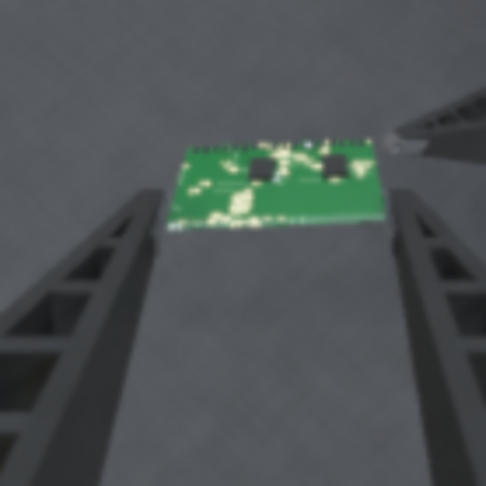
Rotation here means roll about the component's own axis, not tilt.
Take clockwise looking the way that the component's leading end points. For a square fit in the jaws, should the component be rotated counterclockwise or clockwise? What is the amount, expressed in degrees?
clockwise, 3°
